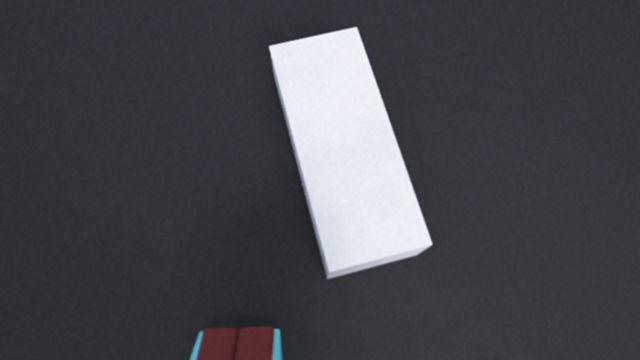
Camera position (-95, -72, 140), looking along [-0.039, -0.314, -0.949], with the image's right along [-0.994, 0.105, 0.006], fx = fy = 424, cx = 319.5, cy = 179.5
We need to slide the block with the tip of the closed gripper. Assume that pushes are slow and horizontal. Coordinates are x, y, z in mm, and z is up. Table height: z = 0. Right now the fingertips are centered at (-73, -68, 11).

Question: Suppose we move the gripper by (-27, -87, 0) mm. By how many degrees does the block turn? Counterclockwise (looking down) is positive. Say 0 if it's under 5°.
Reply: -12

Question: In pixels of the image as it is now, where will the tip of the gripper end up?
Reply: (308, 71)
